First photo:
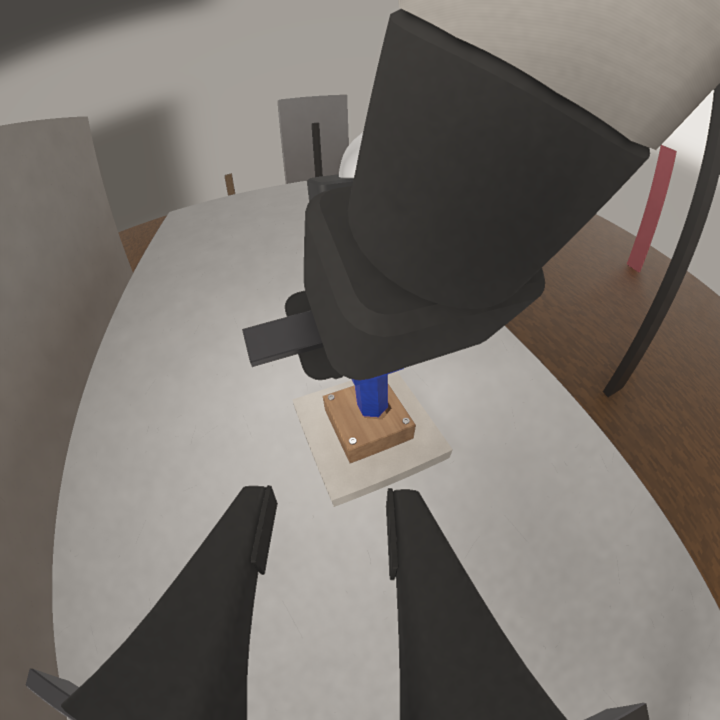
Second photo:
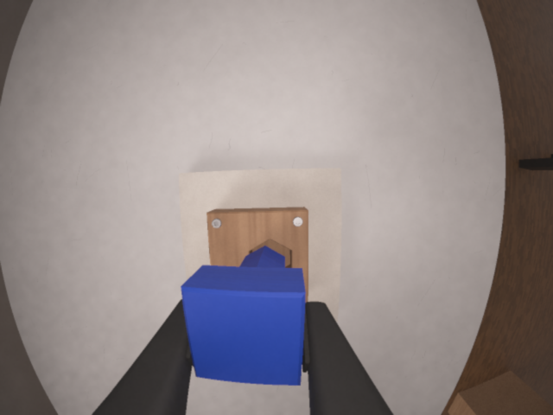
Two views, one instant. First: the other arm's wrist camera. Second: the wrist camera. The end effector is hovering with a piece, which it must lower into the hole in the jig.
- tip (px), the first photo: (372, 405)
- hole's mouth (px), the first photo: (375, 406)
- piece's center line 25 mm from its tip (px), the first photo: (371, 383)
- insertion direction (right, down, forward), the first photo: [0.02, 0.72, 0.69]
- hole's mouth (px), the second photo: (270, 262)
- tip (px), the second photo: (265, 267)
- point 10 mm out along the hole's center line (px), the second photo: (270, 269)
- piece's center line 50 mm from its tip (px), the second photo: (251, 316)
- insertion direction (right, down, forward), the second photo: [0.00, -0.08, 1.00]
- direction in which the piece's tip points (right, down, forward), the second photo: [0.05, -0.09, 1.00]
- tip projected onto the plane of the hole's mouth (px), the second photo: (265, 264)
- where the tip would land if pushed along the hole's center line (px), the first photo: (372, 408)
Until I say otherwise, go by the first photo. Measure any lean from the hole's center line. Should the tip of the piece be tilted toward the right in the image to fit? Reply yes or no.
no
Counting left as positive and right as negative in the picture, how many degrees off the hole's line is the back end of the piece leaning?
2°
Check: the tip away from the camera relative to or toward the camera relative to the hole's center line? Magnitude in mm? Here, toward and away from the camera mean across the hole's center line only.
toward, 2.1 mm
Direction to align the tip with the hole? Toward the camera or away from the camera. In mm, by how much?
away, 2.1 mm
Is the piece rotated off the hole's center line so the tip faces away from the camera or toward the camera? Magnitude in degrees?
away, 1 deg
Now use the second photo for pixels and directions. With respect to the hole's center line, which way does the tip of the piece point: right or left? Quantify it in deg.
right, 3 deg
